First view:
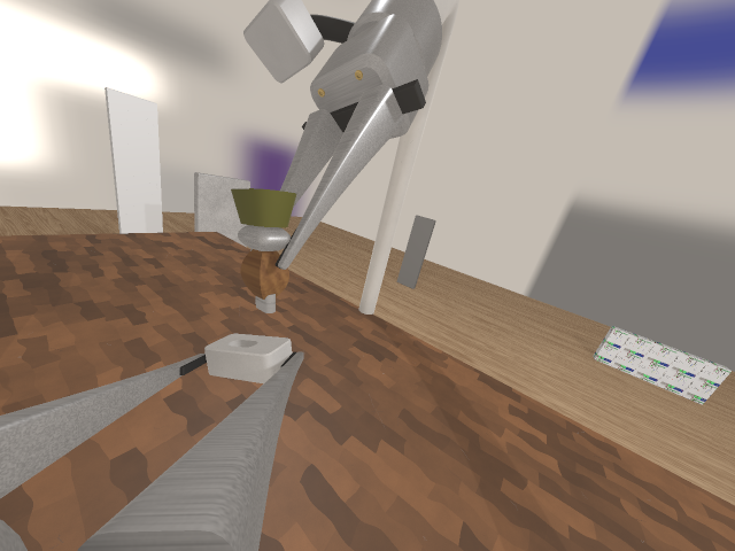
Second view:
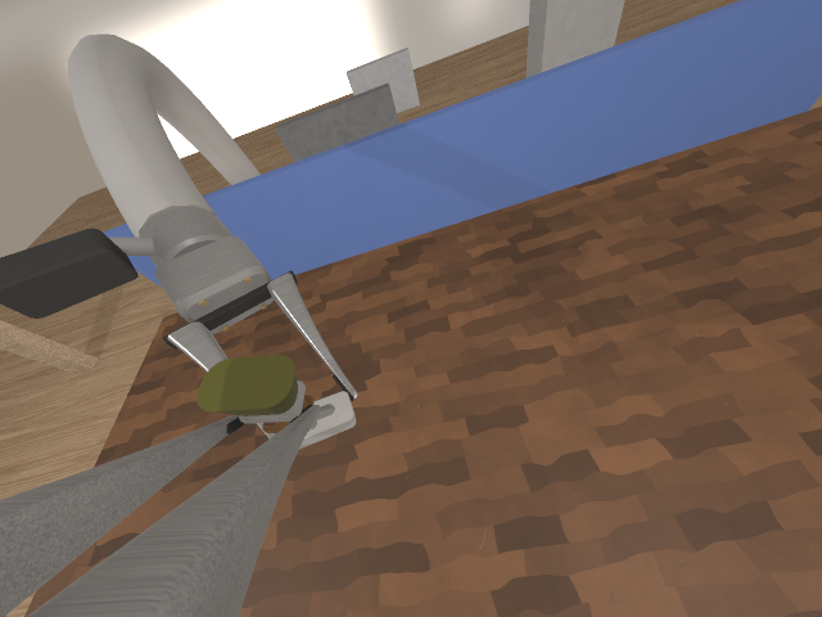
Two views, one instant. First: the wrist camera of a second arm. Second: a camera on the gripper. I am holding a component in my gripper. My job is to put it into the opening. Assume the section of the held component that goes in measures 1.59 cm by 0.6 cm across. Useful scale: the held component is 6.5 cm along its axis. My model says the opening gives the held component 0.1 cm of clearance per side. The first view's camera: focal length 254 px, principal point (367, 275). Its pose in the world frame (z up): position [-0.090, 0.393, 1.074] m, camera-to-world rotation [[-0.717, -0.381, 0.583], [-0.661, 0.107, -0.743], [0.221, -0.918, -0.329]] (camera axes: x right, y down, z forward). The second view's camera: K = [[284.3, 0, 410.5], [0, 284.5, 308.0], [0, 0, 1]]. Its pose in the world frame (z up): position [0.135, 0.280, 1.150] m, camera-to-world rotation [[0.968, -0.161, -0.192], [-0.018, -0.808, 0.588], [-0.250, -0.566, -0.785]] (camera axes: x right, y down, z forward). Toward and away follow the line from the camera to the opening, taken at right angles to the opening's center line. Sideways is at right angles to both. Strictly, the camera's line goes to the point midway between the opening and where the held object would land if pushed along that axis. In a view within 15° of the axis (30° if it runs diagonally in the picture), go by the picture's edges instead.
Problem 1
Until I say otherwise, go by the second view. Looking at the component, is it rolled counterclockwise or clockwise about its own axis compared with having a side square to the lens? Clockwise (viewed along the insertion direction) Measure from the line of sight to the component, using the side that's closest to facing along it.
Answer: counterclockwise
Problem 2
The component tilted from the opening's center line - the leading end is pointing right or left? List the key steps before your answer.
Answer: Leading end at (304, 424)
50 mm back along its center line: (264, 394)
If it were straight, that would be at (281, 390)
The difference has a component of 17.4 px left
At about 2.52 px/mm, that's 17.4 / 2.52 = 6.9 mm
Its rear end leans asin(6.9 / 50) = 8° that way, so its leading end points right
Answer: right
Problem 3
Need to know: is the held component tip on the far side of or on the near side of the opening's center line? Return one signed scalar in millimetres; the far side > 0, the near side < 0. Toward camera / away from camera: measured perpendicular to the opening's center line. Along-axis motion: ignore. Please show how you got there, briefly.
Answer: The second view: leading end at (304, 424), opening at (321, 412)
The first view: leading end at (265, 309), opening at (242, 343)
Let g be the gap along the axis, d the offset away from the second view's camera, and s the offset to the right in the second view
s ≈ -11.9 mm
In the second view it looks -1.5 mm out along the axis: 0.38 g + 0.92 d + 0.07 s = -1.5
In the first view it looks 16.0 mm out along the axis: 0.94 g - 0.29 d + 0.19 s = 16.0
Solving: g = 17.0 mm, d = -7.8 mm
Answer: -7.8
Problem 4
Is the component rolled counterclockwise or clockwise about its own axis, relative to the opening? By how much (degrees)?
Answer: 22° clockwise
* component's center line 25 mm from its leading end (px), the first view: (264, 267)
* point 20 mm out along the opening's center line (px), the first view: (237, 309)
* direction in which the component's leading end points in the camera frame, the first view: [-0.07, 0.97, 0.22]
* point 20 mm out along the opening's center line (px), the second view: (316, 401)
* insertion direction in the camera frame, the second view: [-0.08, 0.63, 0.77]
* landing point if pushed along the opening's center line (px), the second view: (310, 433)
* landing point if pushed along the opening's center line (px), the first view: (269, 337)
